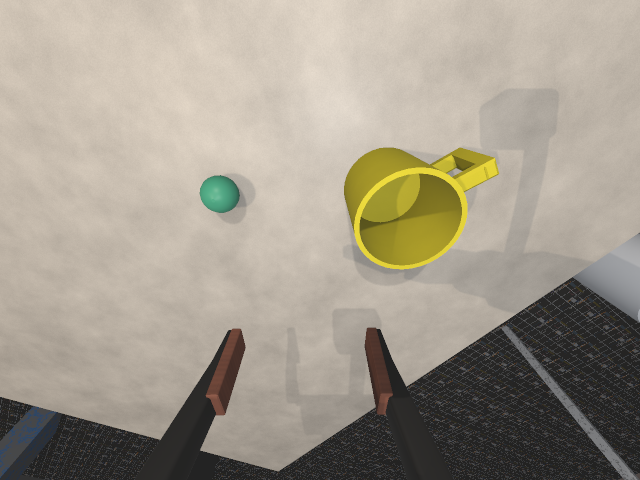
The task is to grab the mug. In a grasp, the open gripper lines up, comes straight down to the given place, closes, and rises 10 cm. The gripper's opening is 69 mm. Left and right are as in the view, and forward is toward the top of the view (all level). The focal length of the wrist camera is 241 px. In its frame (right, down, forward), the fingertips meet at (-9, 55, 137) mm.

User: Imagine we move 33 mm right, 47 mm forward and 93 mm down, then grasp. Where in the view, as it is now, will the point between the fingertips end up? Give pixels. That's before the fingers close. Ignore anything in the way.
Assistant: (349, 202)

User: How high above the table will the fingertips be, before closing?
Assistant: 35 mm

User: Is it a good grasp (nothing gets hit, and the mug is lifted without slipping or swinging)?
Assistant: Yes

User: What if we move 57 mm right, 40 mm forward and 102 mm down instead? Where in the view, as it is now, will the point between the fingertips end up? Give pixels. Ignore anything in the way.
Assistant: (376, 206)

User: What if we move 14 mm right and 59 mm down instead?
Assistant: (326, 274)

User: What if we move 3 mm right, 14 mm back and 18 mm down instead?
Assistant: (311, 329)
